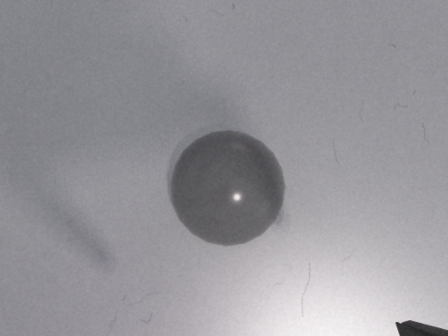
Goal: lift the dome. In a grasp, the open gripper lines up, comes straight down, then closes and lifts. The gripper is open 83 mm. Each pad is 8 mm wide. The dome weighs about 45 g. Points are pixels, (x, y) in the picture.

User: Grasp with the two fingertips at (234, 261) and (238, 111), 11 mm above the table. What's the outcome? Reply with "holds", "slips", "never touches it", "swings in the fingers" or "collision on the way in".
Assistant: holds
